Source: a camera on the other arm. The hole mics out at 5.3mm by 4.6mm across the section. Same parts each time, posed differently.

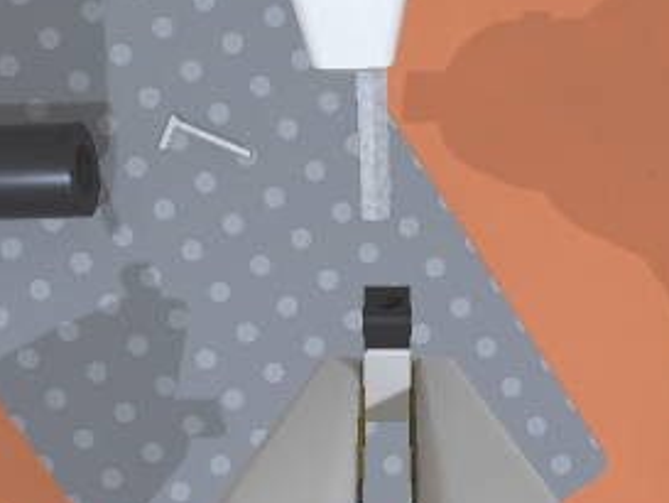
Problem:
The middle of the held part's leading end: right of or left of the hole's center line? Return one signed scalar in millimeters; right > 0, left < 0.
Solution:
-1.8
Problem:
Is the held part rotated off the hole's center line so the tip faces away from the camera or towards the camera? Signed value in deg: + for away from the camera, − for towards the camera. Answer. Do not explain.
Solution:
-1
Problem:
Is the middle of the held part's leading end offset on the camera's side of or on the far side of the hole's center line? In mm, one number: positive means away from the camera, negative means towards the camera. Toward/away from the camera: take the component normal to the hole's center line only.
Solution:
0.2
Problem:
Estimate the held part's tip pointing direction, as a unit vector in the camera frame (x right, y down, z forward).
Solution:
[0.02, 0.80, 0.60]

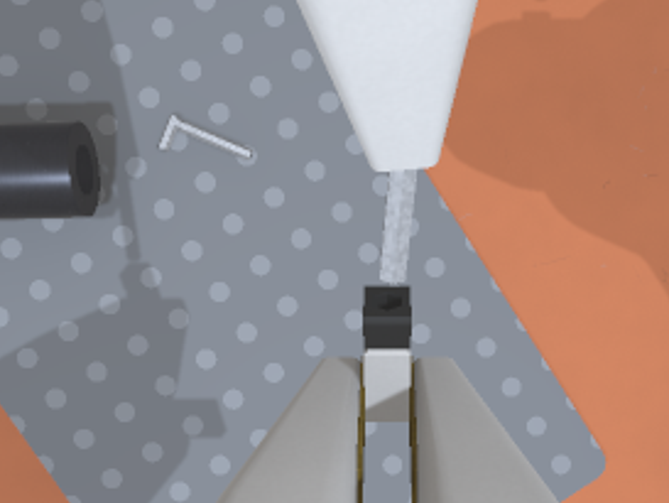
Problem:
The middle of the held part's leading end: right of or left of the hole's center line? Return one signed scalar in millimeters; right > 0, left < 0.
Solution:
0.7
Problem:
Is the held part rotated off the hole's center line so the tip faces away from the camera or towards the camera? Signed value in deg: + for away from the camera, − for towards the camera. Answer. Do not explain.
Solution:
-10
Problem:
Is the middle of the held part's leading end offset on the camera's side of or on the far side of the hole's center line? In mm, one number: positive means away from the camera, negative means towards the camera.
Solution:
1.0
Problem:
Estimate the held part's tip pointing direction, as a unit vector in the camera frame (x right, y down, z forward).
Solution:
[-0.09, 0.88, 0.46]

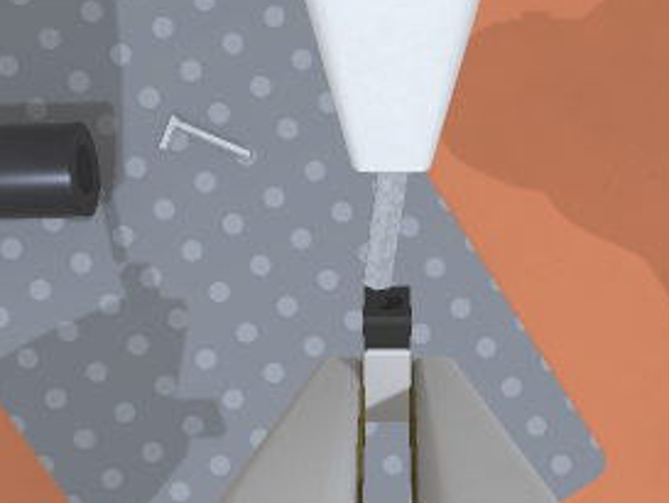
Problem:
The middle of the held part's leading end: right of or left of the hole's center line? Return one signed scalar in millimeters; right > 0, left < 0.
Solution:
-1.6
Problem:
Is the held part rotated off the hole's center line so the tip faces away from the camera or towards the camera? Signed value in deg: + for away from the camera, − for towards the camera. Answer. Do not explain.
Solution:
0
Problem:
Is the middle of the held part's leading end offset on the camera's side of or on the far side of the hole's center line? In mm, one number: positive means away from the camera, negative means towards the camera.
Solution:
-3.3
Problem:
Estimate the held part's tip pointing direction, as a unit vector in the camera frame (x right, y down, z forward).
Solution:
[-0.12, 0.79, 0.61]

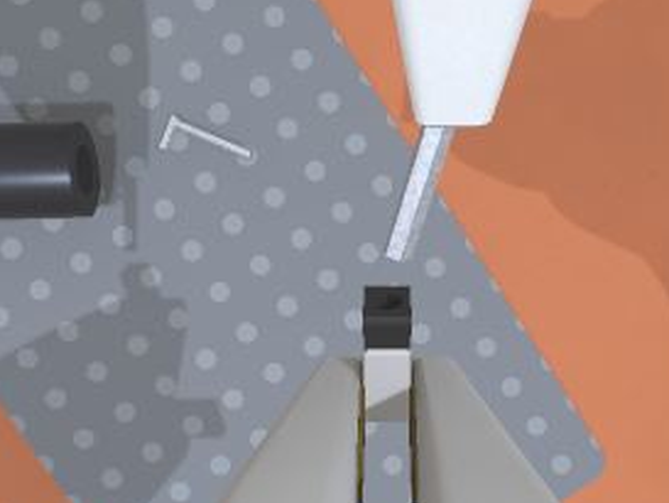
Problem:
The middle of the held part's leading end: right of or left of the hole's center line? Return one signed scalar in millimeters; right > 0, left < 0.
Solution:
1.4
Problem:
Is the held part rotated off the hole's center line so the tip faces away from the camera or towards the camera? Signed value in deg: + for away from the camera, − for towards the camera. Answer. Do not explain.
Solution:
-5
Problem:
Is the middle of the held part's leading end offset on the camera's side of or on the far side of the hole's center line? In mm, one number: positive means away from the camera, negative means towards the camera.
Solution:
-0.1
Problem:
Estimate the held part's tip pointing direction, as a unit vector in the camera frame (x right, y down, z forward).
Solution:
[-0.27, 0.80, 0.53]

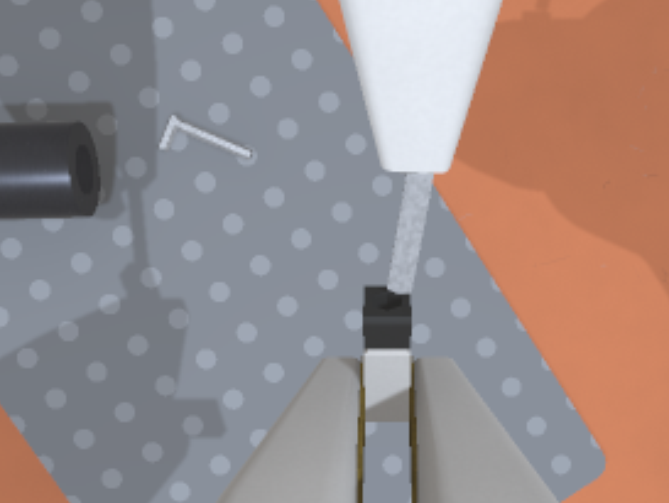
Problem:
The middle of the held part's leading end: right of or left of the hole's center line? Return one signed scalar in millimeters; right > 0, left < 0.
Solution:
1.9
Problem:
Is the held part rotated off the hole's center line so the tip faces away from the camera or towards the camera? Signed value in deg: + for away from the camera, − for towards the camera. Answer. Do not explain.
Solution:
-9
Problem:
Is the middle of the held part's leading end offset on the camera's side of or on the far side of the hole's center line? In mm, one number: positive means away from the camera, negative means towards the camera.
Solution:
2.5
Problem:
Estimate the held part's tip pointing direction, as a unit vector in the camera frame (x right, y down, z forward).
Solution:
[-0.15, 0.86, 0.48]

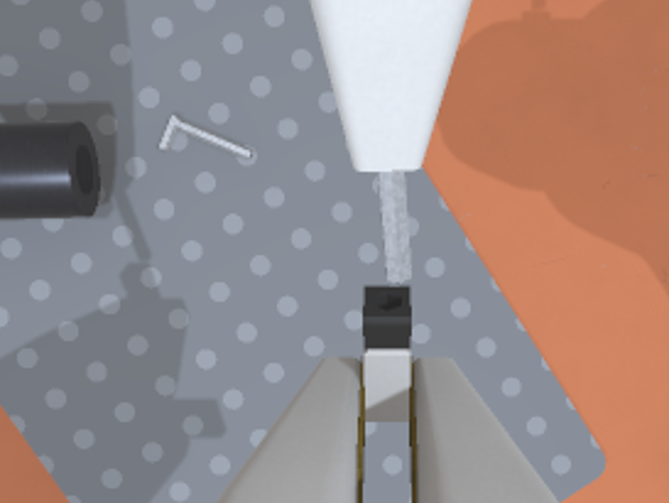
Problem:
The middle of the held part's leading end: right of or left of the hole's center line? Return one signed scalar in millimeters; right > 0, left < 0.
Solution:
1.9
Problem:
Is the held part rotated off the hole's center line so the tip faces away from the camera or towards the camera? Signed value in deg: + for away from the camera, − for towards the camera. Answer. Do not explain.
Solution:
-4
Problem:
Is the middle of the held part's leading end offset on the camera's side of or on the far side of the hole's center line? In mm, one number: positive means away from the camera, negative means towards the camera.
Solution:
6.1
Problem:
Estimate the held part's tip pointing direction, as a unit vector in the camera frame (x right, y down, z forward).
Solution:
[0.08, 0.82, 0.56]

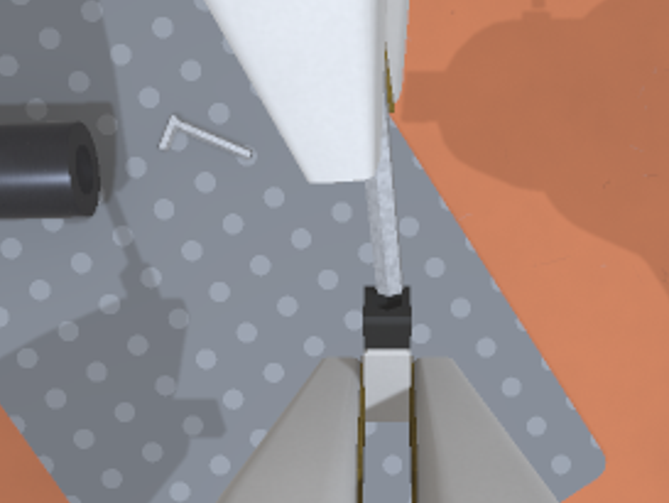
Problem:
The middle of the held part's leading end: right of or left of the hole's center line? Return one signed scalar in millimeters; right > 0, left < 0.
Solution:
0.5
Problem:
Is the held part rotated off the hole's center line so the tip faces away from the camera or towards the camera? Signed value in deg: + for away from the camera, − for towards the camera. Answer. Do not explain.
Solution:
-5
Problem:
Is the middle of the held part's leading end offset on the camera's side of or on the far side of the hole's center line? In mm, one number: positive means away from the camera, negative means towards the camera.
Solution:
1.5
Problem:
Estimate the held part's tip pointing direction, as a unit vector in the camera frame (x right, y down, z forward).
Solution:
[0.09, 0.84, 0.53]

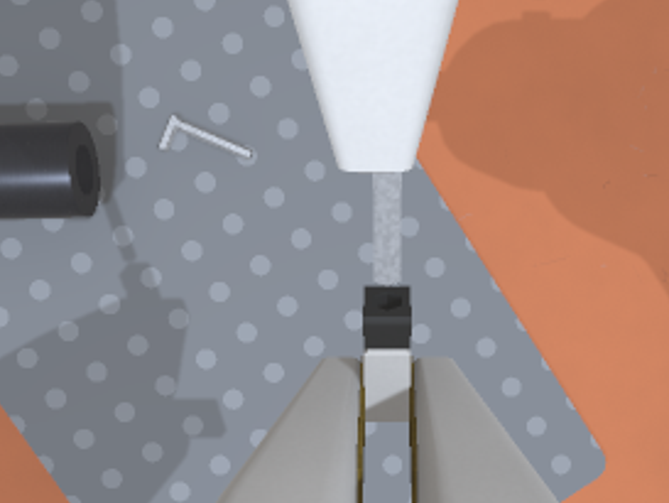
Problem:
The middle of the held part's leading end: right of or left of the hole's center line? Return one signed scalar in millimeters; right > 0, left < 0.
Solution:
0.0
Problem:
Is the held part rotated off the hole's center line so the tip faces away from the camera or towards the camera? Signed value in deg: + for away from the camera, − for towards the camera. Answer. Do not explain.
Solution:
0
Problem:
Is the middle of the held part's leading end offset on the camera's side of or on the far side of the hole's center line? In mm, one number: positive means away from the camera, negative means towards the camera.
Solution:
0.0
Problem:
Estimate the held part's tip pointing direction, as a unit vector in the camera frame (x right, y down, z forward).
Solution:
[0.00, 0.79, 0.61]
